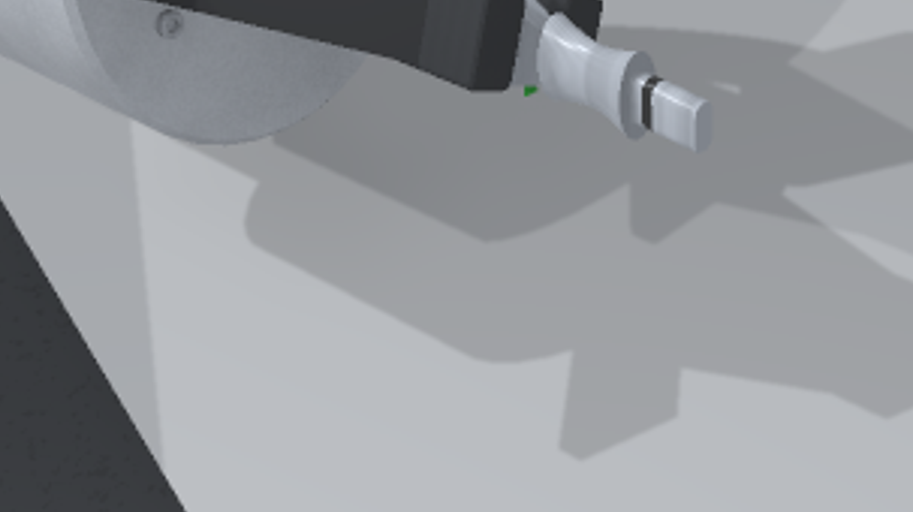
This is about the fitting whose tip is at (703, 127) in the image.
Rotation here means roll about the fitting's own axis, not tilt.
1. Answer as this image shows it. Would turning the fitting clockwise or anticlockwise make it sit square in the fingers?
Clockwise
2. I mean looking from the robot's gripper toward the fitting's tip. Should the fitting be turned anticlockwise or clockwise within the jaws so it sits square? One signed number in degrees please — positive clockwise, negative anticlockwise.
-22
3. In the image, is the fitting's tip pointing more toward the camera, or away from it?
Toward
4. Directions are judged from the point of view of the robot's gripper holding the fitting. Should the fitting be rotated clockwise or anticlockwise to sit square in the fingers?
Anticlockwise
